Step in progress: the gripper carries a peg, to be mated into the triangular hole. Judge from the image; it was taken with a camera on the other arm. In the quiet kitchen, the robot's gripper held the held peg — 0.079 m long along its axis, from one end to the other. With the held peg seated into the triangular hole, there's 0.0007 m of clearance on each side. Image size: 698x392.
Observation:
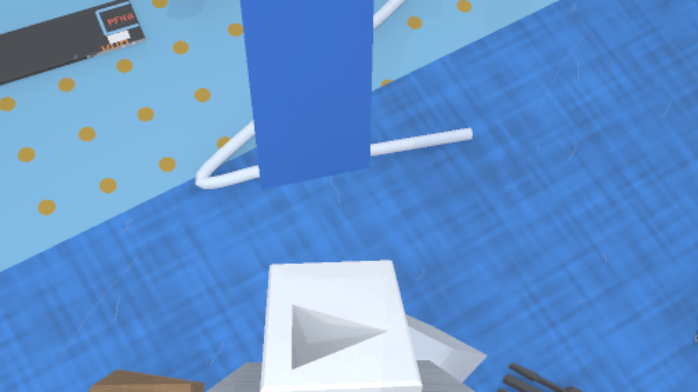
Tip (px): (305, 164)
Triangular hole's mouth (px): (324, 333)
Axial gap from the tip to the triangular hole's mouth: 30 mm
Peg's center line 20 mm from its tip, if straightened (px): (299, 32)
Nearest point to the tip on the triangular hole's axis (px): (319, 181)
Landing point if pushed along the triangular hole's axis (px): (312, 311)
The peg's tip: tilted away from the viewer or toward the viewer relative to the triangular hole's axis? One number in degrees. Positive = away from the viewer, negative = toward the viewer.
5.4
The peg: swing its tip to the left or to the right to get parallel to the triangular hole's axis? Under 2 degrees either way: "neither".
neither
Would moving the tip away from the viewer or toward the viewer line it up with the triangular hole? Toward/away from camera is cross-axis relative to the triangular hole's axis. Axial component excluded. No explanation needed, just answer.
Toward
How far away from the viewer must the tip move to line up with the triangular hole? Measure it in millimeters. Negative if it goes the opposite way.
-8
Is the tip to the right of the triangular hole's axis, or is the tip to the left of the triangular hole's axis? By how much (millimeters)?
Left, 2 mm
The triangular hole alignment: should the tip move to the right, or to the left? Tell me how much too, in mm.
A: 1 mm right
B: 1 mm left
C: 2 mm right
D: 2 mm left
C
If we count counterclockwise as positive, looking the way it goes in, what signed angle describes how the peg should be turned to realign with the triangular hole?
11.4°
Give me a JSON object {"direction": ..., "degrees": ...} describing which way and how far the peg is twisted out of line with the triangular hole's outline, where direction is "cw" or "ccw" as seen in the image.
{"direction": "cw", "degrees": 11.4}
